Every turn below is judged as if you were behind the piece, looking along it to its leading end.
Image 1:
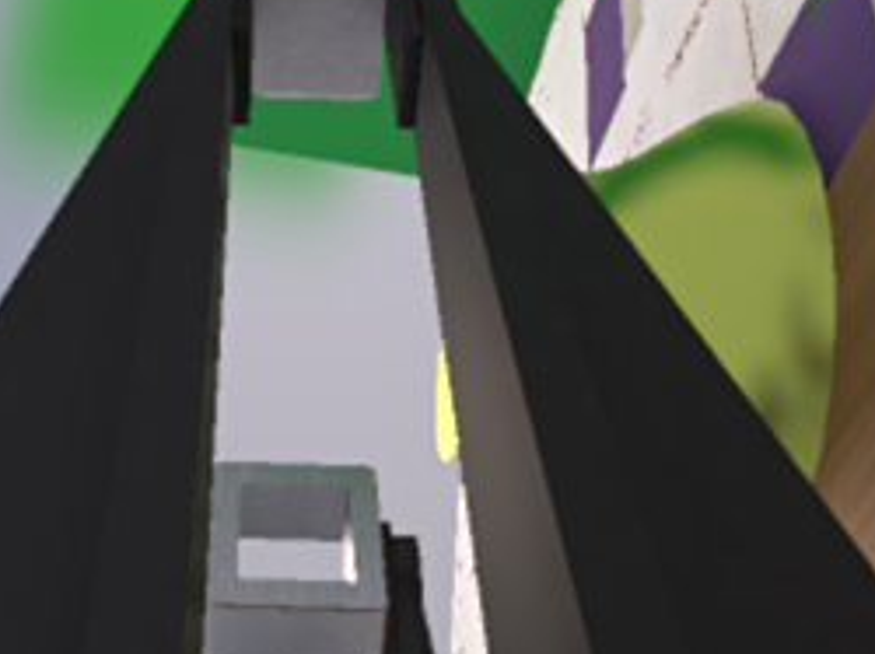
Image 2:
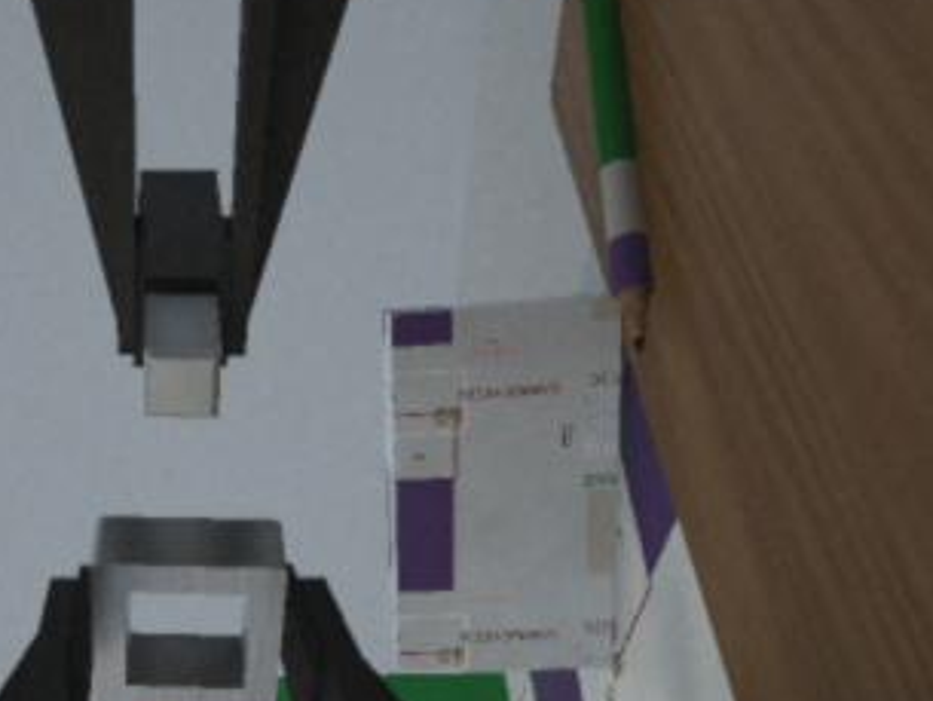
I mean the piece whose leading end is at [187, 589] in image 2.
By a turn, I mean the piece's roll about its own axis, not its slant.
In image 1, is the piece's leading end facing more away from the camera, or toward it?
toward
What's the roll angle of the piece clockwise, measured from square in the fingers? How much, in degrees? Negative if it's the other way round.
0
